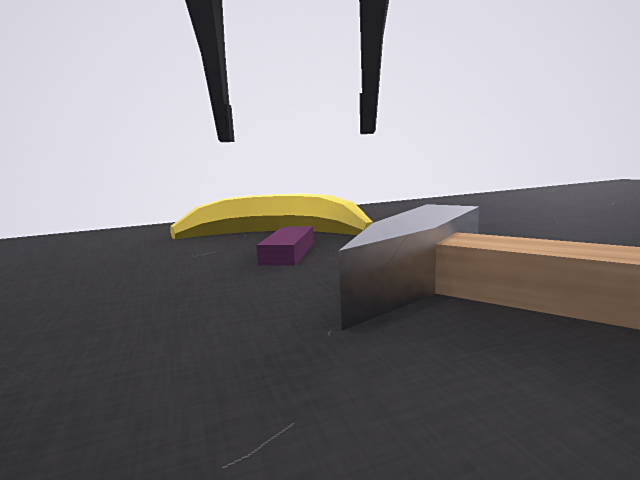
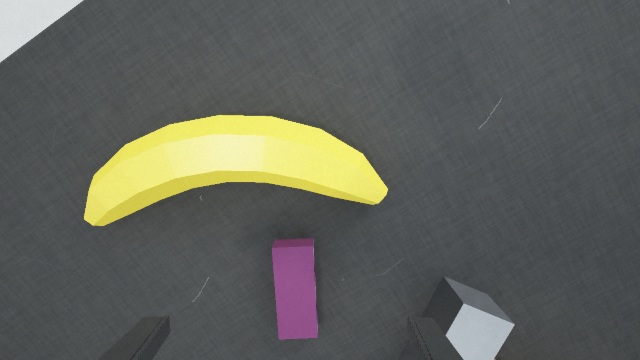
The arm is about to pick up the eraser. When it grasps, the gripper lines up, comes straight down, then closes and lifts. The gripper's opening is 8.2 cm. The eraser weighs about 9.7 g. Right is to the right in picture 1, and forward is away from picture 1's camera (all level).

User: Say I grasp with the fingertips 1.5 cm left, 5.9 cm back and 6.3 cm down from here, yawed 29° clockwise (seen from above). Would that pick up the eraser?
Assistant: No.
